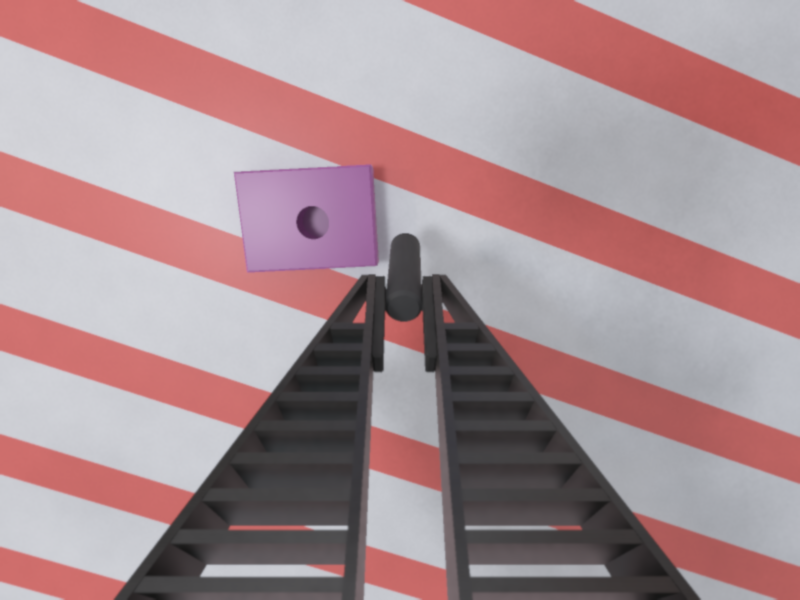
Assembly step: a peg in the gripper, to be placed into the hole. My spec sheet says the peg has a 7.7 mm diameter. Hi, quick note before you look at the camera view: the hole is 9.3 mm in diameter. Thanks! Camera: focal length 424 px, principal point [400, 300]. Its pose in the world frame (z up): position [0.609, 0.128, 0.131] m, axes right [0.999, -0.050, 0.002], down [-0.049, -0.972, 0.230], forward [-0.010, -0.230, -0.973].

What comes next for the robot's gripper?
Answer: Tilt the peg's back end 19 degrees up in the image, pivoting on its tip. Move the peg 26 mm left and 5 mm up in the image. Then slide it straight in.
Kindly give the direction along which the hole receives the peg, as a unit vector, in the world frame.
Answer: [0.00, 0.00, -1.00]
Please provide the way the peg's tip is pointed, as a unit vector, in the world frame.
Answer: [0.04, 0.32, -0.95]
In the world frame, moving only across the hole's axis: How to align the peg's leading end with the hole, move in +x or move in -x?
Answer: -x
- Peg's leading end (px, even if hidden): [405, 245]
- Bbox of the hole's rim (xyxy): [296, 205, 329, 239]
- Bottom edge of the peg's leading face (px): [405, 256]
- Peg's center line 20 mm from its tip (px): [404, 283]
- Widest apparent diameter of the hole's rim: 34 px
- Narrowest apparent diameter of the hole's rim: 32 px
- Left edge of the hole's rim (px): [296, 222]
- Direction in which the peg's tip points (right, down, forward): [0.02, -0.53, 0.85]
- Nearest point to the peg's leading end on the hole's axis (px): [305, 224]
